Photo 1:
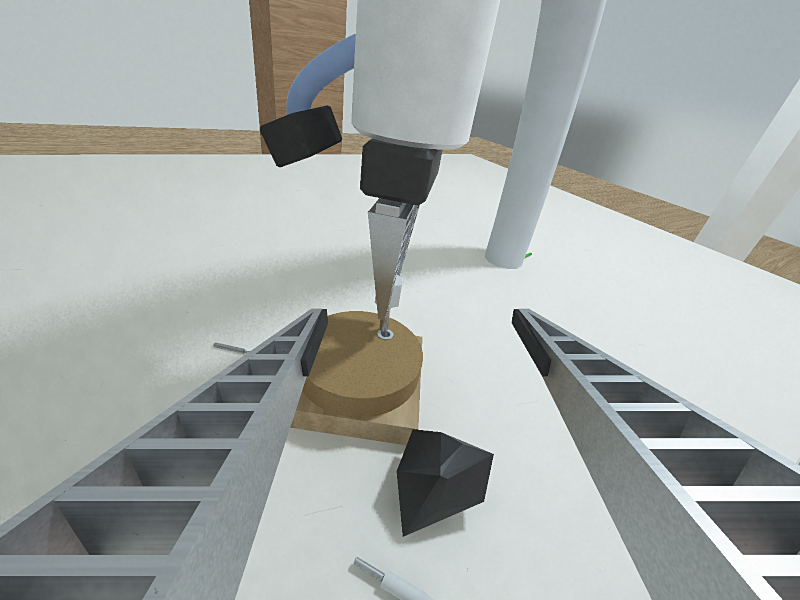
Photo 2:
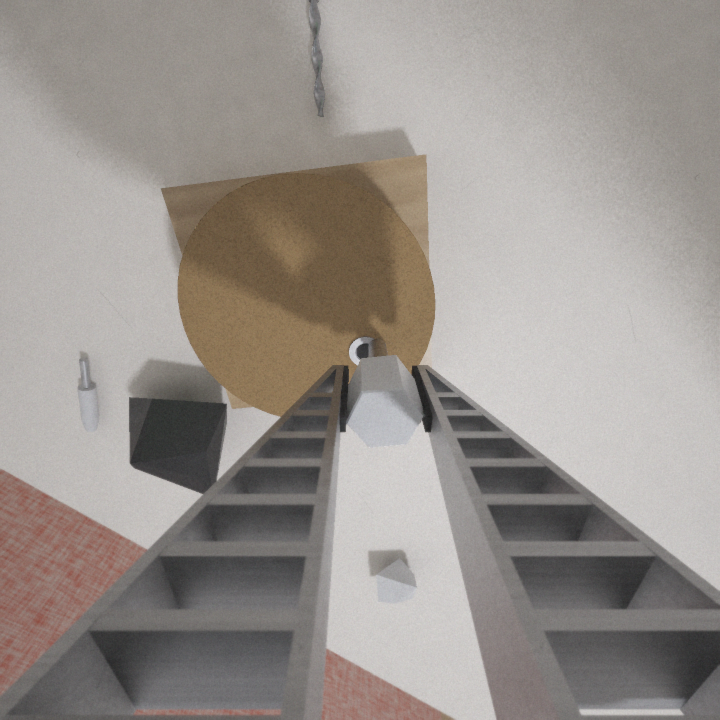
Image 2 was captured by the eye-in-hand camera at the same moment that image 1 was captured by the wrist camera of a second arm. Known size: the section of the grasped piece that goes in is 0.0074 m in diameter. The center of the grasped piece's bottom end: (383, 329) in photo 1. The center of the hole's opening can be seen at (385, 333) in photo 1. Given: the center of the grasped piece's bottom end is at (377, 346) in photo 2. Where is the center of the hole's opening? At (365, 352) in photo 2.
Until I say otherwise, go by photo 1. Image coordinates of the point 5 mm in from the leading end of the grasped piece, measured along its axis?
(384, 325)
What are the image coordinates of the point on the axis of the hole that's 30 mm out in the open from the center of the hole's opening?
(389, 304)
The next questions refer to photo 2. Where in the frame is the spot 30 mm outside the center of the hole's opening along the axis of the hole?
(366, 390)
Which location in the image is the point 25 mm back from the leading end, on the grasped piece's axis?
(380, 375)
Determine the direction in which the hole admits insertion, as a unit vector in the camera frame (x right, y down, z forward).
[0.00, -0.44, 0.90]
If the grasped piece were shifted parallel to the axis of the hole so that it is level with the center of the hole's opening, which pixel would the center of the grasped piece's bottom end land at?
(377, 345)
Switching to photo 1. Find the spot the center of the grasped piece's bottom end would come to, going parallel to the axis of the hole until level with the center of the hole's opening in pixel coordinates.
(383, 329)
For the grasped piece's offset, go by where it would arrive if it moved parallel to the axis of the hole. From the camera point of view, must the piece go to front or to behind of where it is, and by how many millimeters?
To front, 5.1 mm
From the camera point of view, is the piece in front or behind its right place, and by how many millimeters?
Behind, 5.1 mm
